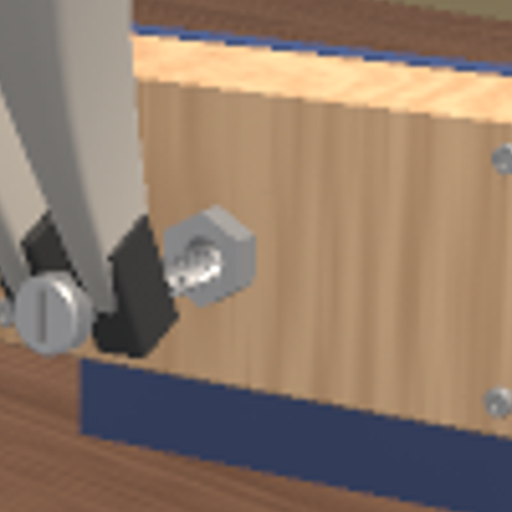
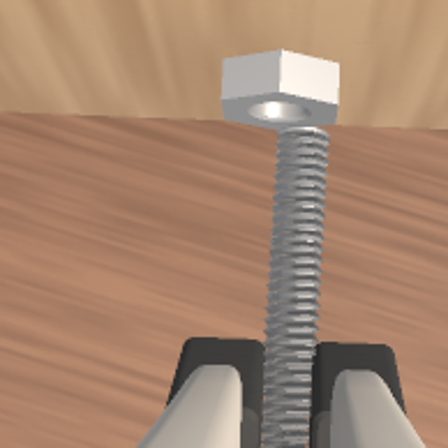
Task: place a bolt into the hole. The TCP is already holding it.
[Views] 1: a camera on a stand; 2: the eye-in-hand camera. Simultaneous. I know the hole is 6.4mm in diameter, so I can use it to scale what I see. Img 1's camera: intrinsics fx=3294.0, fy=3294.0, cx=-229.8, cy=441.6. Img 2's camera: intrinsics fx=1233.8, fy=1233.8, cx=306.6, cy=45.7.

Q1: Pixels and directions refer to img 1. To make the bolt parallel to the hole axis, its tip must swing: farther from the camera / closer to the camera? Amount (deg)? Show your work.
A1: Tip at [207, 266]
30 mm back along its center line: [86, 303]
If it were straight, that would be at [90, 310]
The difference has a component of 1.3 px farther from the camera
At about 5.63 px/mm, that's 1.3 / 5.63 = 0.2 mm
Its tail end leans asin(0.2 / 30) = 0° that way
Answer: 0 degrees

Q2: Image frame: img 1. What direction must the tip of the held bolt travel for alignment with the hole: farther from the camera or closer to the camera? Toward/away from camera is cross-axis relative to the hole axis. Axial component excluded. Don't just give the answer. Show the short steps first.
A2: Img 1: tip at [207, 266], hole at [200, 260]
Img 2: tip at [303, 133], hole at [279, 112]
Let g be the gap along the axis, d the offset away from img 1's camera, and s the offset downward in img 1
s ≈ 1.2 mm
In img 1 it looks -0.7 mm out along the axis: 0.58 g + 0.81 d = -0.7
In img 2 it looks 2.2 mm out along the axis: 0.96 g + 0.13 d + 0.27 s = 2.2
Solving: g = 2.3 mm, d = -2.5 mm
Answer: Farther

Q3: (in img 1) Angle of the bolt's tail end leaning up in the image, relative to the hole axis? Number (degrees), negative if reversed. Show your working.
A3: Tip at [207, 266]
30 mm back along its center line: [86, 303]
If it were straight, that would be at [90, 310]
The difference has a component of 7.8 px up in the image
At about 7.09 px/mm, that's 7.8 / 7.09 = 1.1 mm
Its tail end leans asin(1.1 / 30) = 2° that way, so its tip points down in the image
Answer: 2
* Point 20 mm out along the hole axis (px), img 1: [123, 288]
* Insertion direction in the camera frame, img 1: [0.65, -0.24, 0.72]
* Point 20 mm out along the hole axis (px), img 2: [271, 292]
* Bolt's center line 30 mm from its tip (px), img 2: [286, 413]
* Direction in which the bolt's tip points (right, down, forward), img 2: [0.06, -0.93, 0.37]
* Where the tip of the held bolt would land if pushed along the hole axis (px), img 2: [304, 113]
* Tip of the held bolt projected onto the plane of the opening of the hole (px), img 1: [216, 263]
